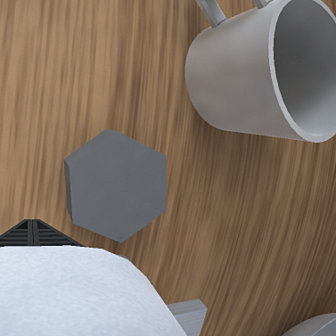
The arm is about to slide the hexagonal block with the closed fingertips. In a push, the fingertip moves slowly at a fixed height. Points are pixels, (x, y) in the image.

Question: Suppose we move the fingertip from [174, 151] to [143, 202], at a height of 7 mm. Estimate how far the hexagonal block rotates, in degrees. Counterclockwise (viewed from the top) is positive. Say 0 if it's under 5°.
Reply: -19
